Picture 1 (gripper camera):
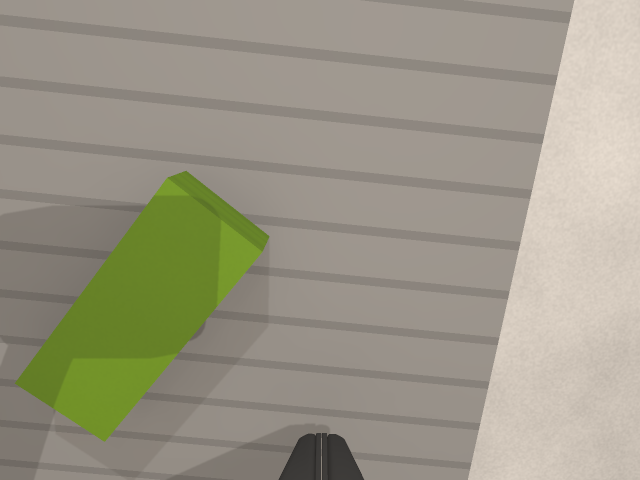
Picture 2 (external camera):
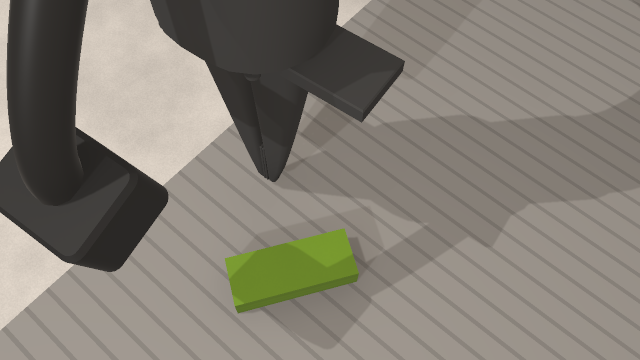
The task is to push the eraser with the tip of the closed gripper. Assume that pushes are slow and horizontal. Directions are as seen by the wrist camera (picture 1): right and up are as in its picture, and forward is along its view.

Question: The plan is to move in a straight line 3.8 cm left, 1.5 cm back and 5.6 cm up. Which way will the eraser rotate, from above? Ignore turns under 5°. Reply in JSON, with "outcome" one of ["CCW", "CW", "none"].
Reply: {"outcome": "CCW"}

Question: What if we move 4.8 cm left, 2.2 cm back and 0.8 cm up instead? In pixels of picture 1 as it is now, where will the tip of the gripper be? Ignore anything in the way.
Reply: [63, 447]
